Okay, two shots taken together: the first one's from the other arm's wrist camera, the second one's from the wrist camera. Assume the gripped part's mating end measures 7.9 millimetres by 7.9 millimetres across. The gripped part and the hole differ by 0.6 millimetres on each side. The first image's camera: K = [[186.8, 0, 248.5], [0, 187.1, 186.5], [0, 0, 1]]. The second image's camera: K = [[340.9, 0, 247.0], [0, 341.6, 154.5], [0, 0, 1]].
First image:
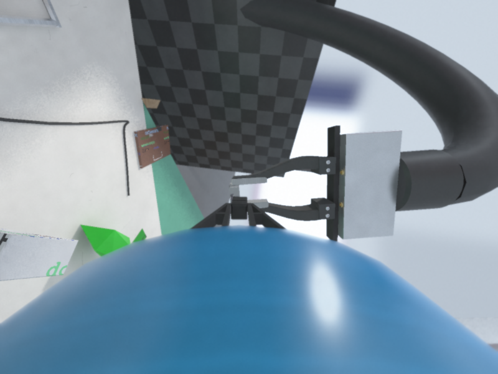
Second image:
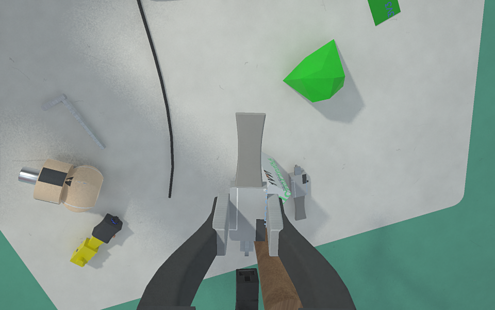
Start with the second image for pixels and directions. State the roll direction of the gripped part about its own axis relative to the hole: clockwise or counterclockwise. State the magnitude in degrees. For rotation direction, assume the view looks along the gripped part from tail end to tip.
Clockwise, 5.3°

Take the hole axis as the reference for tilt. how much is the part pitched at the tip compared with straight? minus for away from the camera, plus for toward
+2.6°

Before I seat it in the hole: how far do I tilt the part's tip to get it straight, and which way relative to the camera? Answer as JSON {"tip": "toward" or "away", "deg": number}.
{"tip": "away", "deg": 2.6}
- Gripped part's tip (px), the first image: (234, 199)
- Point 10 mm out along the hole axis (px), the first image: (240, 200)

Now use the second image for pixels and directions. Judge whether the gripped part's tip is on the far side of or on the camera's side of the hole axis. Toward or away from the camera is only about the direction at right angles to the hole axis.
Far side

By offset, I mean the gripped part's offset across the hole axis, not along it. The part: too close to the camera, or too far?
Too far
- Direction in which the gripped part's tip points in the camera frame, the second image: [-0.03, 0.96, 0.30]

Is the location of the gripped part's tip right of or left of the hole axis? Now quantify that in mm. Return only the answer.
Left, 0.4 mm

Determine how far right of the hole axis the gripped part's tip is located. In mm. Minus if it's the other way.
-0.4
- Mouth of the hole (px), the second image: (247, 275)
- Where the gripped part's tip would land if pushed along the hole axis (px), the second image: (246, 269)
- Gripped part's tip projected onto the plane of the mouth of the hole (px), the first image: (234, 203)
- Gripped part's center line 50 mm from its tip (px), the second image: (249, 172)
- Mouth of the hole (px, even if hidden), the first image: (240, 203)
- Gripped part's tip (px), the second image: (246, 252)
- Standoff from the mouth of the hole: 12.1 mm

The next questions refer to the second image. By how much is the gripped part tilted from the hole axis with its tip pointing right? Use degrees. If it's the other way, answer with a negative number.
-0.9
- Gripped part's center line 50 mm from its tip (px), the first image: (235, 189)

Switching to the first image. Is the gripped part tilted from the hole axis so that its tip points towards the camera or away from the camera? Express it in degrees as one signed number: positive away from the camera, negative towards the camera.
-1.4

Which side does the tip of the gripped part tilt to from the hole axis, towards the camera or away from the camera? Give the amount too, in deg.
Towards, 1.4°
